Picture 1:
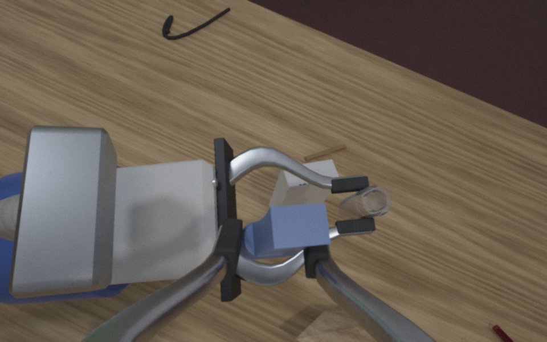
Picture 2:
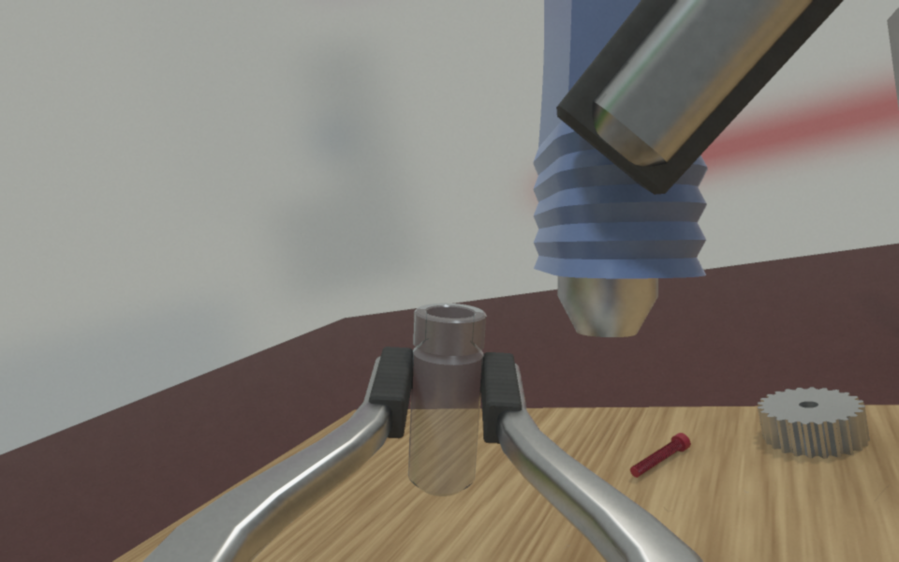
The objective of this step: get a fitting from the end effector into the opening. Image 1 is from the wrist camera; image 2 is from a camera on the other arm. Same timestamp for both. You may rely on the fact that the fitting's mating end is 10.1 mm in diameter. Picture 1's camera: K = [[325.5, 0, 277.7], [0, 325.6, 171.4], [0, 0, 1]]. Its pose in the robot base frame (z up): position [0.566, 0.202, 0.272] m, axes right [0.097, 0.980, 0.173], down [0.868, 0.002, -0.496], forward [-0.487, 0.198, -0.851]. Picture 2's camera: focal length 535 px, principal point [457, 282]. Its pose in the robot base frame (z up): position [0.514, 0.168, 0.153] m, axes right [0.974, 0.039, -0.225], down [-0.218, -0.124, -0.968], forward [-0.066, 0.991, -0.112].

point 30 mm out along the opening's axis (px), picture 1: [406, 189]
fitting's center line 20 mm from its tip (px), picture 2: [607, 138]
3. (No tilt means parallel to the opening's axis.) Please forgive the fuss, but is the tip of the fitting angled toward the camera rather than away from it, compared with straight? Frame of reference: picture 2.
Yes
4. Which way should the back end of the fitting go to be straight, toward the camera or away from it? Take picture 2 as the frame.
Toward the camera, by 7°.
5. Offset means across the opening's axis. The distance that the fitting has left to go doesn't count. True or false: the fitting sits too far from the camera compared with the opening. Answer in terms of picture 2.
False
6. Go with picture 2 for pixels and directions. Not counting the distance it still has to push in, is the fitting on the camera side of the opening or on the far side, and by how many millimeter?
On the camera side, 57.5 mm.
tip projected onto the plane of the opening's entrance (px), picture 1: [262, 243]
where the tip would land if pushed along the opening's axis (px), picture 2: [592, 455]
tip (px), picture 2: [606, 332]
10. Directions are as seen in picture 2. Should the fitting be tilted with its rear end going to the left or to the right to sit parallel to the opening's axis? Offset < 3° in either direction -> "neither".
right
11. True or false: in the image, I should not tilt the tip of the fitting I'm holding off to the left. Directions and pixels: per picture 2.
False
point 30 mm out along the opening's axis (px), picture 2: [458, 171]
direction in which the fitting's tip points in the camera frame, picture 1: [-0.24, 0.30, 0.92]
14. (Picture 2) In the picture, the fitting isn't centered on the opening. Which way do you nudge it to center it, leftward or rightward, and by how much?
Leftward, 22.2 mm
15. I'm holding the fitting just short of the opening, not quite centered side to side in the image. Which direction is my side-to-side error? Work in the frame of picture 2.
Rightward.
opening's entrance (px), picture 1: [377, 200]
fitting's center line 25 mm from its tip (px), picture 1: [278, 236]
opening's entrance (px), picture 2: [450, 311]
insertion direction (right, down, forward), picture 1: [-0.12, 0.23, 0.97]
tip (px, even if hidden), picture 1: [264, 243]
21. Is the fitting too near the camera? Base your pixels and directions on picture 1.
Yes
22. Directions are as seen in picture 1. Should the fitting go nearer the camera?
No
